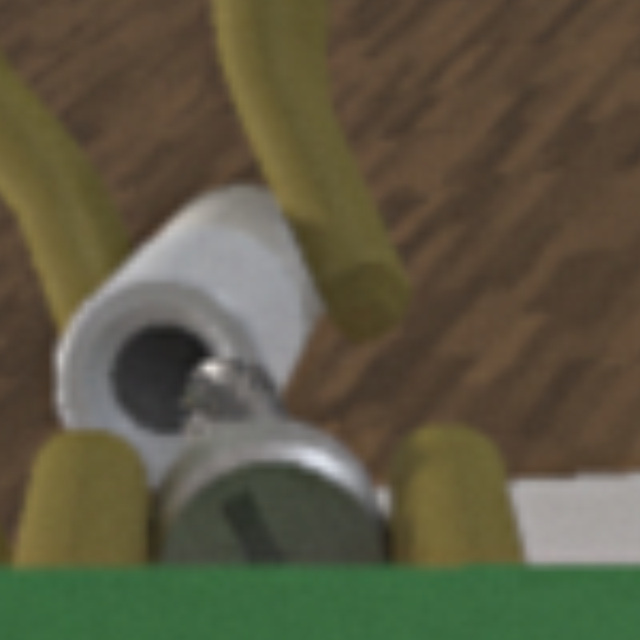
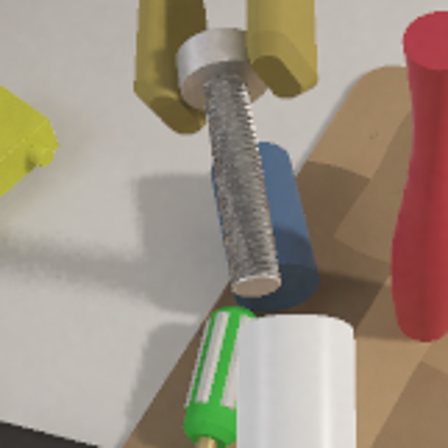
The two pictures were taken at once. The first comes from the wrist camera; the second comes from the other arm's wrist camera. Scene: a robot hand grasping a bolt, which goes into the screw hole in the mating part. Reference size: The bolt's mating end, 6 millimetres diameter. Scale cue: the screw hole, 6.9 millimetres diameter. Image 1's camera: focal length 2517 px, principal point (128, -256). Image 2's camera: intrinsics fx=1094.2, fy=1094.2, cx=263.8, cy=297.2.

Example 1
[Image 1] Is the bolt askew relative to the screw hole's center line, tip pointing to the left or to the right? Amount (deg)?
10° left
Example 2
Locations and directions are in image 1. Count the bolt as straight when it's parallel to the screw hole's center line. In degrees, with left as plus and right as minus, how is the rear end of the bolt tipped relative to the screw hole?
-10°
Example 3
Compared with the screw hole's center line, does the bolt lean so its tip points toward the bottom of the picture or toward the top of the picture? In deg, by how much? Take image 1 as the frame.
1° up
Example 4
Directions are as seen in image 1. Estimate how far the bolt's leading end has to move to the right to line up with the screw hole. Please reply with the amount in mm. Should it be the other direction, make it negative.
-5
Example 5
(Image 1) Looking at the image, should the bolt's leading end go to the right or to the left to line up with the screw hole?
Left
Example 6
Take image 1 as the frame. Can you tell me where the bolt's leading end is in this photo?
(231, 405)
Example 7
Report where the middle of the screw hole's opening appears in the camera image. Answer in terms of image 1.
(161, 383)
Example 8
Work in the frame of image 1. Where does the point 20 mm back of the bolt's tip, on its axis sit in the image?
(253, 493)
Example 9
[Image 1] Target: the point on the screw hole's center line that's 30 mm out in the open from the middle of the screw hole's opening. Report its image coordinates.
(68, 506)
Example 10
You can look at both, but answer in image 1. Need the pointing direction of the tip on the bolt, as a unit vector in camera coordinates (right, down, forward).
[-0.01, 0.04, 1.00]
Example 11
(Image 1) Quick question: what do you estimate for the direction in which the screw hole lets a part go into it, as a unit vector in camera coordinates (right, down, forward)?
[0.17, 0.05, 0.98]
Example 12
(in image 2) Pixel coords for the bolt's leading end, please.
(257, 287)
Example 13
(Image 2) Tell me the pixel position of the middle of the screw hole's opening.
(295, 329)
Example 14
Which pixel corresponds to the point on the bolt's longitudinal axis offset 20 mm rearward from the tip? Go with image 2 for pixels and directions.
(233, 142)
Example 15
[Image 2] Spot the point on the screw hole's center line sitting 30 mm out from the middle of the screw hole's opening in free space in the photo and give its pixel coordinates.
(294, 93)
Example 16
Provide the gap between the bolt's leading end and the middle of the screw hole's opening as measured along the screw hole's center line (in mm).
6
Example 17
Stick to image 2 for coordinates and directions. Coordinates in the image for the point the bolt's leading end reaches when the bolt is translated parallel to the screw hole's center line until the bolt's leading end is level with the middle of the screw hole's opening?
(256, 334)
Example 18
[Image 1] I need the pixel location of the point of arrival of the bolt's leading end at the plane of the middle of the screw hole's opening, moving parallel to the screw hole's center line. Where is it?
(243, 385)
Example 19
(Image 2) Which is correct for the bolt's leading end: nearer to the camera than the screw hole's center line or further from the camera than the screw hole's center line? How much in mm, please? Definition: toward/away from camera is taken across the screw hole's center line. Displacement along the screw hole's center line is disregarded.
2 mm further
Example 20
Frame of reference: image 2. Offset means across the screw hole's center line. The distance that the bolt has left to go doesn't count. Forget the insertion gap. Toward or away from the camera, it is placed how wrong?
Too far away from the camera
